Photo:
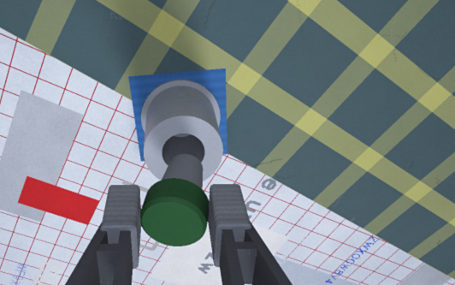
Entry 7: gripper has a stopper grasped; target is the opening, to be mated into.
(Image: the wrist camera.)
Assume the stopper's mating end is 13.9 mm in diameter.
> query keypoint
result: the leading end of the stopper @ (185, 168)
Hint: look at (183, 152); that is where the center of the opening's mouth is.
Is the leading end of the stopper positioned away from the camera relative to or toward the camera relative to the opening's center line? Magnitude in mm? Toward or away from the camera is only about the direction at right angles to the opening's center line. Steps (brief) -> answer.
Tip at (185, 168), opening at (183, 152)
Gap along the axis ≈ 2.8 mm
Pushed straight in, it lands at (185, 163)
Its miss has a component of 11.1 px away from the camera
Scale that way ≈ 2.64 px/mm
Offset = 11.1 / 2.64 = 4.2 mm
Answer: Away, 4.2 mm
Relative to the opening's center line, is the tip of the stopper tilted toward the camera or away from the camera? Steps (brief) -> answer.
Tip at (185, 168)
20 mm back along its center line: (176, 208)
If it were straight, that would be at (188, 202)
The difference has a component of 5.4 px away from the camera
At about 2.79 px/mm, that's 5.4 / 2.79 = 1.9 mm
Its rear end leans asin(1.9 / 20) = 5° that way, so its tip points toward the camera
Answer: Toward
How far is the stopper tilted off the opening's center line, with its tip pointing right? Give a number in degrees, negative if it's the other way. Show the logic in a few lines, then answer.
Tip at (185, 168)
20 mm back along its center line: (176, 208)
If it were straight, that would be at (188, 202)
The difference has a component of 12.9 px left
At about 3.41 px/mm, that's 12.9 / 3.41 = 3.8 mm
Its rear end leans asin(3.8 / 20) = 11° that way, so its tip points right
Answer: 11
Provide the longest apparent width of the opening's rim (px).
43 px
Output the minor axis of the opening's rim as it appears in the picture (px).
38 px
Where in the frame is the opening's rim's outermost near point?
(181, 133)
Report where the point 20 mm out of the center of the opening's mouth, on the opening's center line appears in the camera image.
(185, 185)
